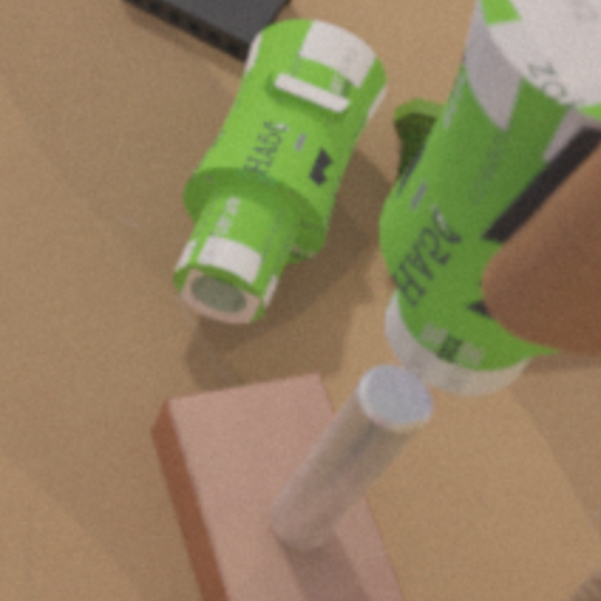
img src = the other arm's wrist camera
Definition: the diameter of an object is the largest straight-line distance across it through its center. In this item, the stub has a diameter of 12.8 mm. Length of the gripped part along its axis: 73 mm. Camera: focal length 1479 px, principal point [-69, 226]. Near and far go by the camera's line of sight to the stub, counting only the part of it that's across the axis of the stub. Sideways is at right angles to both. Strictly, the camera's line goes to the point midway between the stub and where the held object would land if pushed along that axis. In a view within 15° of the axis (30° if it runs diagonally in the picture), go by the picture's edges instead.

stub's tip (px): [397, 395]
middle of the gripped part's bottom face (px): [456, 333]
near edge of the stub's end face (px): [380, 416]
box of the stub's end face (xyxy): [366, 367, 428, 424]
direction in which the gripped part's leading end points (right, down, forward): [0.01, 0.57, 0.82]
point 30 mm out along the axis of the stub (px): [459, 315]
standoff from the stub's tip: 26.8 mm
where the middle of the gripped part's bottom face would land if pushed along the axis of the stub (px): [400, 404]
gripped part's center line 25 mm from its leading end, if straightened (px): [518, 254]
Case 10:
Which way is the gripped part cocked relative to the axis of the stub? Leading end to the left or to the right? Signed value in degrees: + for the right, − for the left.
5
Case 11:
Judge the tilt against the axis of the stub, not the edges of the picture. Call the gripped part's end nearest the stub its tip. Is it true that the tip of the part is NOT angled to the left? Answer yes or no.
yes
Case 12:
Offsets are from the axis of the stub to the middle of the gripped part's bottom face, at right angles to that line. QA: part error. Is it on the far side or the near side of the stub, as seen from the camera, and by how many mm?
Near side, 1.0 mm
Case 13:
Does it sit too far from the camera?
No.
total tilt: 5 deg
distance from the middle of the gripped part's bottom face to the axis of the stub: 1.6 mm
